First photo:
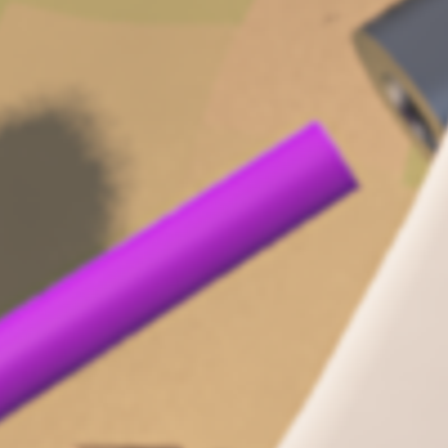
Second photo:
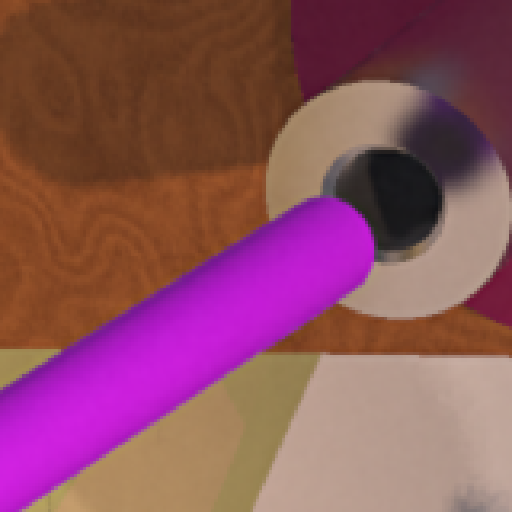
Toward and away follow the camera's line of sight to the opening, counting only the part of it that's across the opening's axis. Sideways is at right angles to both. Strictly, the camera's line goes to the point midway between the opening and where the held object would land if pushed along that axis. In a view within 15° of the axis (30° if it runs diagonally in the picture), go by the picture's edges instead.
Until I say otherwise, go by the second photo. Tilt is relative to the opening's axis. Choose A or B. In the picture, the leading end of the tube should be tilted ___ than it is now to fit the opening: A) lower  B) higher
B
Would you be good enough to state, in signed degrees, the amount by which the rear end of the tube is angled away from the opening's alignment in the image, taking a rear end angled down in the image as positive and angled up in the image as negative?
-5.7°
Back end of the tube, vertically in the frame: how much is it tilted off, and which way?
5.7°, up
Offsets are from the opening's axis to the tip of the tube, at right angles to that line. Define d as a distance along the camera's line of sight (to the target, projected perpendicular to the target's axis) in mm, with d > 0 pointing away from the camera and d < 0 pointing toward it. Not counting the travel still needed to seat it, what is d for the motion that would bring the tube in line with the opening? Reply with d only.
1
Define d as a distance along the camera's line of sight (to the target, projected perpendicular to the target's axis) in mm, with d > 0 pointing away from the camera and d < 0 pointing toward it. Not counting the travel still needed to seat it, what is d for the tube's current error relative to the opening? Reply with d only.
-1
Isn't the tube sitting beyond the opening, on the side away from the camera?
No
